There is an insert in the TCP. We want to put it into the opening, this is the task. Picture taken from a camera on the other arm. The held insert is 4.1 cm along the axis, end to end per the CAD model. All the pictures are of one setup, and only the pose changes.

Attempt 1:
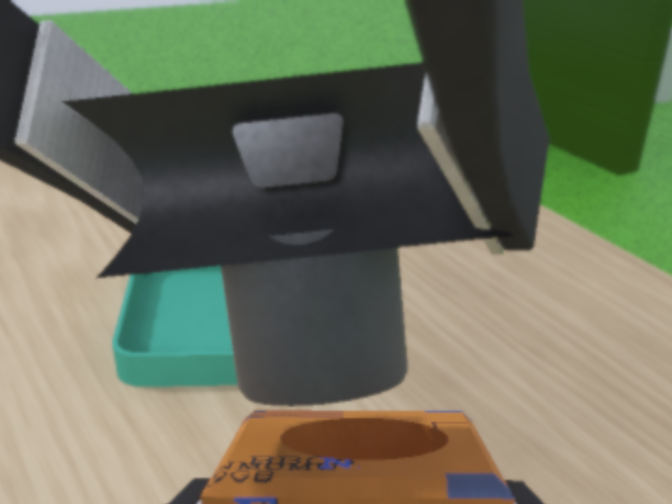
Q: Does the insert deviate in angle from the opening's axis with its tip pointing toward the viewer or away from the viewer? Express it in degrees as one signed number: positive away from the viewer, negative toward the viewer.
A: +2

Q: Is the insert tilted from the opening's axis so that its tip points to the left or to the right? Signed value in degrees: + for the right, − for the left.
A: +6

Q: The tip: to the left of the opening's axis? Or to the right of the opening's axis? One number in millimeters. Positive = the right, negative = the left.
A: -6.2
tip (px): (324, 384)
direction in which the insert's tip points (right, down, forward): [0.10, 0.95, 0.30]
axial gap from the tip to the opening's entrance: 9.1 mm

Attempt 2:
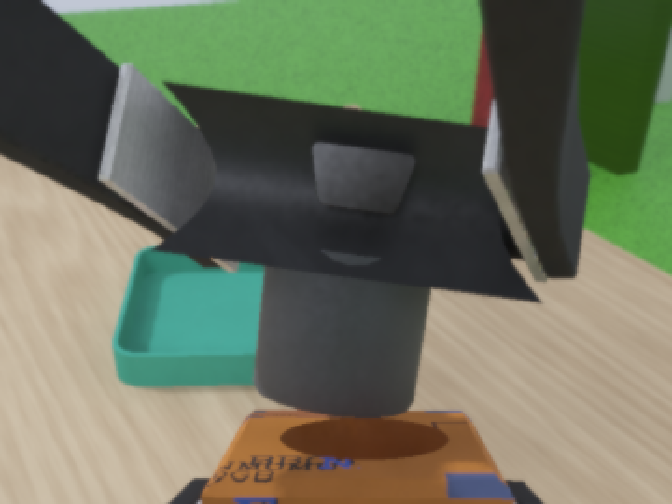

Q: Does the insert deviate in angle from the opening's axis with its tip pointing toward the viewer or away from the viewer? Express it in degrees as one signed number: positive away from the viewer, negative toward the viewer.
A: +2

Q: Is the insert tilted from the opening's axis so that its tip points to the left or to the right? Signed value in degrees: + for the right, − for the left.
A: -7

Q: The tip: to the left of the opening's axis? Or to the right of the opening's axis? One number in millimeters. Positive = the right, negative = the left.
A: -5.0
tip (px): (333, 396)
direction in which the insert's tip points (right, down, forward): [-0.13, 0.95, 0.28]
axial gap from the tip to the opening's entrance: 6.0 mm

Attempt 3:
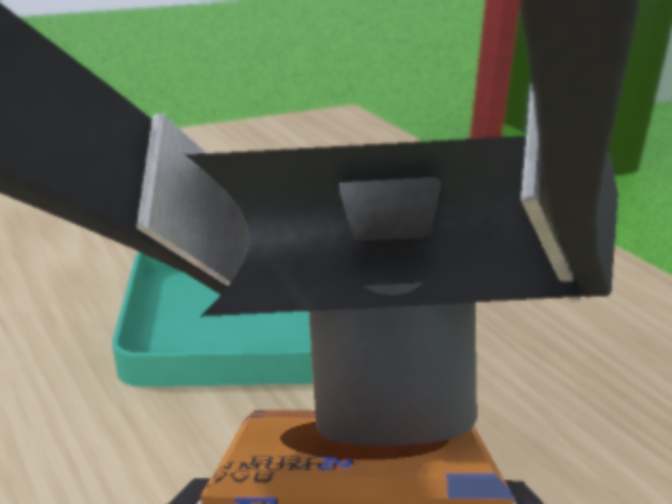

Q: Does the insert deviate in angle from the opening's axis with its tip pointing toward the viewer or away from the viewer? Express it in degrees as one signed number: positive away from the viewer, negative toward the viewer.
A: -1

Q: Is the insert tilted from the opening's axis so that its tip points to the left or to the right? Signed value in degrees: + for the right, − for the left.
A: +3

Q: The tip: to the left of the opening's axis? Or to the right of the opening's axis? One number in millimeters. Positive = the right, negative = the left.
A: +5.1
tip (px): (396, 427)
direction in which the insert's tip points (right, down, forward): [0.05, 0.97, 0.24]
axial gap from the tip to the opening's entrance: 1.2 mm

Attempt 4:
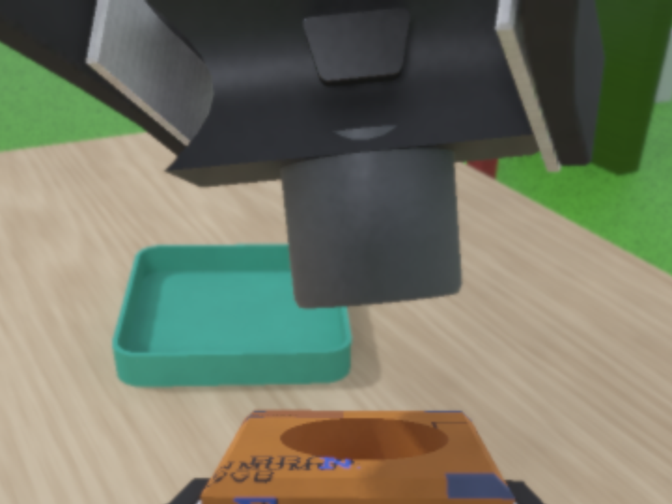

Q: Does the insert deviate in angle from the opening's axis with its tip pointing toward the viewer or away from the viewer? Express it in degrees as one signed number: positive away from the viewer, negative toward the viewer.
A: -3

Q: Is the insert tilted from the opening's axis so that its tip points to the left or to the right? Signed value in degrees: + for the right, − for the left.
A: +6

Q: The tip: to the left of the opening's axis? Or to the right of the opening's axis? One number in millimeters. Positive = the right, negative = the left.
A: +2.0
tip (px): (378, 299)
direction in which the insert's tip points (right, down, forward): [0.09, 0.97, 0.22]
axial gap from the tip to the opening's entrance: 21.3 mm

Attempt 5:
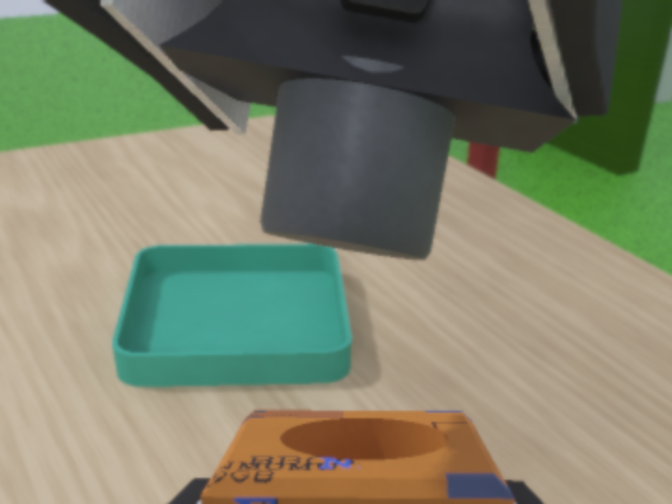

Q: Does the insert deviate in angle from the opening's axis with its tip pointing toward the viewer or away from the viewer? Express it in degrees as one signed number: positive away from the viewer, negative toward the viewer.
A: -5

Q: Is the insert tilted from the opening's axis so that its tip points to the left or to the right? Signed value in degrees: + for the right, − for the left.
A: -9

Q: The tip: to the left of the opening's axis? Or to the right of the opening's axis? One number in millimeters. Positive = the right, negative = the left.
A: -3.2
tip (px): (344, 246)
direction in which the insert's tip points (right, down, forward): [-0.17, 0.97, 0.18]
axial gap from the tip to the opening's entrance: 29.2 mm

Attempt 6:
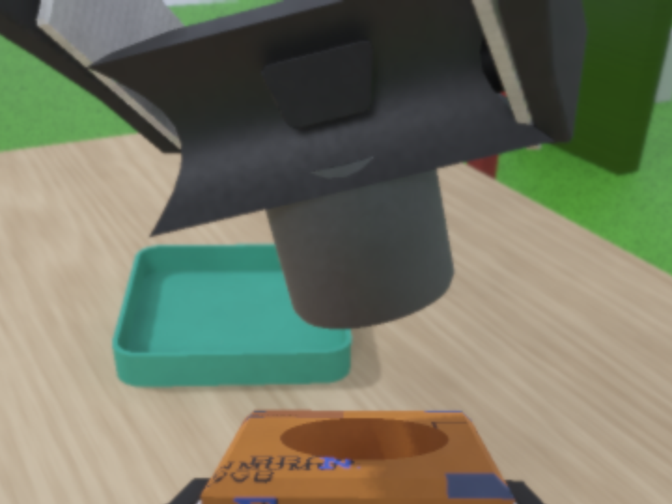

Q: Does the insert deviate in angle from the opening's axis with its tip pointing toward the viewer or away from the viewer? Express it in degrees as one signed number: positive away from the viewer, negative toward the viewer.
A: +17

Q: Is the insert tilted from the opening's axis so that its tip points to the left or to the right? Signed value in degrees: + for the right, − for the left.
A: +13

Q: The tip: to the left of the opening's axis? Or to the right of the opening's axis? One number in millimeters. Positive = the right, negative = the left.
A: +1.3
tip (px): (374, 293)
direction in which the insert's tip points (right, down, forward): [0.22, 0.83, 0.52]
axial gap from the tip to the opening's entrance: 21.9 mm

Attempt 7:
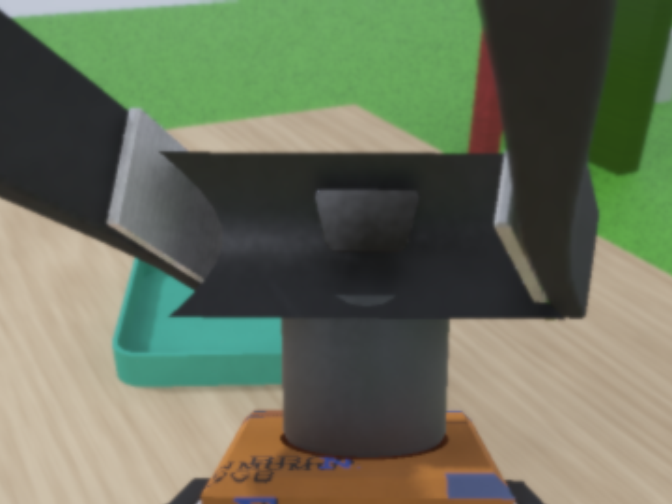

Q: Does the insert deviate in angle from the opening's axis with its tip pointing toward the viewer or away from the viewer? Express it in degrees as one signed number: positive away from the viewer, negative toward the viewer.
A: 0

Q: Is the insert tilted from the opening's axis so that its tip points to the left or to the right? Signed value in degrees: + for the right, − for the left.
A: 0

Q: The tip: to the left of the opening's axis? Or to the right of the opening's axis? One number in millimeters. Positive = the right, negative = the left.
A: 0.0
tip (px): (364, 436)
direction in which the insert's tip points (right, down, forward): [0.00, 0.96, 0.26]
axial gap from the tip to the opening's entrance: 0.1 mm

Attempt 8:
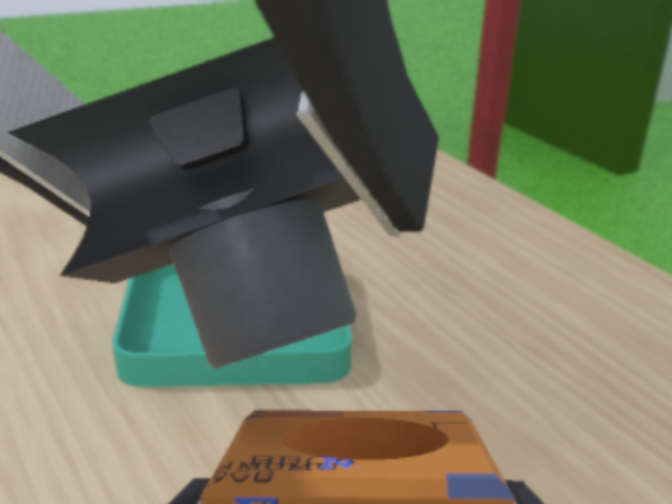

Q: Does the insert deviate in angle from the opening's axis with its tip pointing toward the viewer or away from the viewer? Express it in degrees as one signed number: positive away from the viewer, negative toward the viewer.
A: -8

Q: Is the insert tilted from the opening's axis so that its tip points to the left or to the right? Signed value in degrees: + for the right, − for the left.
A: +18

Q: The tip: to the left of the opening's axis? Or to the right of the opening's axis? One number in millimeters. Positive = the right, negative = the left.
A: -12.7
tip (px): (285, 345)
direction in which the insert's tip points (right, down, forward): [0.31, 0.94, 0.13]
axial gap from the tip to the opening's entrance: 13.0 mm
